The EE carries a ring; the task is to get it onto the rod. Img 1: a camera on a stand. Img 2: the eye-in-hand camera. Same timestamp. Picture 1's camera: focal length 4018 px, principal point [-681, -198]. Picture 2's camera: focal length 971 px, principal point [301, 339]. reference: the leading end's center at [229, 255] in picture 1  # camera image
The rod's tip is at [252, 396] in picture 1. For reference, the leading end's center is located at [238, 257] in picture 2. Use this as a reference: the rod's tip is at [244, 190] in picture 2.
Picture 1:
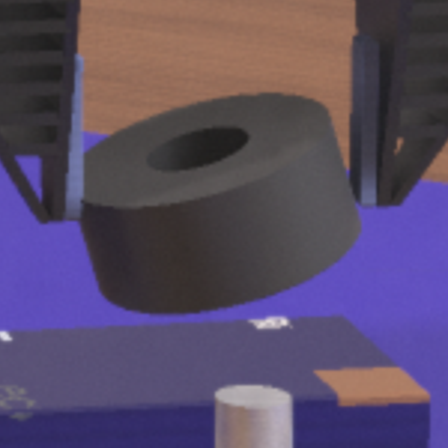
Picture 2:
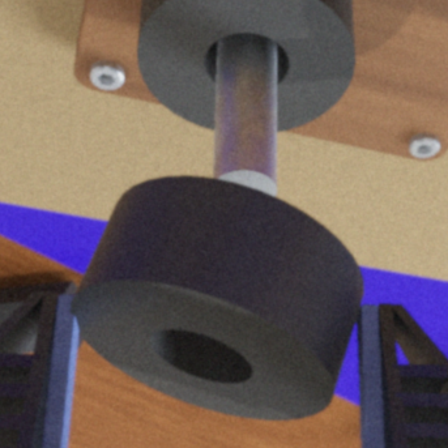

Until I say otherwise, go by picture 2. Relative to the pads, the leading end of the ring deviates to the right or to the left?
right
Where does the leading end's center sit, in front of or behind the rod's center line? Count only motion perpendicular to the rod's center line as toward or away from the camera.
in front
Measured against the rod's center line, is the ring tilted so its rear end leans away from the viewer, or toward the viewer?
away
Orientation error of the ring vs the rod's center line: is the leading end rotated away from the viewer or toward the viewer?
toward
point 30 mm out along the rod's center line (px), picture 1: [253, 152]
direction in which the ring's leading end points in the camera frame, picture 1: [0.32, 0.93, 0.21]
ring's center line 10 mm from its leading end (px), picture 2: [212, 326]
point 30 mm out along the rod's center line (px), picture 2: [241, 389]
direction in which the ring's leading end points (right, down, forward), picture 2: [0.28, -0.86, 0.44]
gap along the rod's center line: 0.0155 m
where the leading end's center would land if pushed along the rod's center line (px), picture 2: [240, 157]
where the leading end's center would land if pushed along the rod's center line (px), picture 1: [229, 379]
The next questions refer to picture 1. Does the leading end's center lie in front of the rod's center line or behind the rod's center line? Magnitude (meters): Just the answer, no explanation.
behind, 0.0066 m
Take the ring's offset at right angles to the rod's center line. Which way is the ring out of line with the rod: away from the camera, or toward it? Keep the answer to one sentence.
It is out of line away from the camera.
